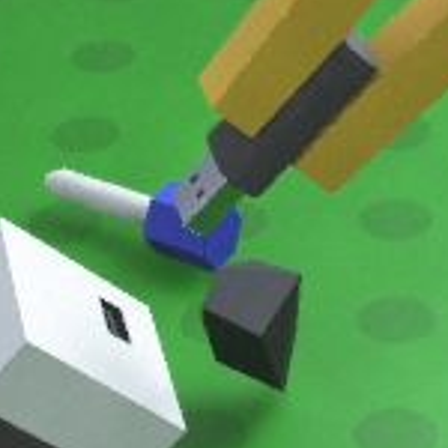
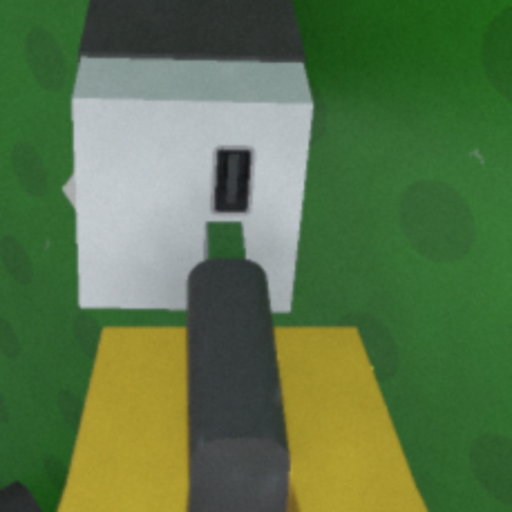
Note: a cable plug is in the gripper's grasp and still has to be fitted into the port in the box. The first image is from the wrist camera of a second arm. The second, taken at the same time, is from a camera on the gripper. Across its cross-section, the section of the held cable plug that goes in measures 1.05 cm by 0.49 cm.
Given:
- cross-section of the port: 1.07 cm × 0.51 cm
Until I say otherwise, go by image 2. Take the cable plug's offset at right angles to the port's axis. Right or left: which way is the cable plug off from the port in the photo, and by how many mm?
Left, 2.1 mm

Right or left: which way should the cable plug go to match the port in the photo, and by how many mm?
Right, 2.1 mm

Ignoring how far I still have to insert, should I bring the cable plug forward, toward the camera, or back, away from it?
I should bring it back.
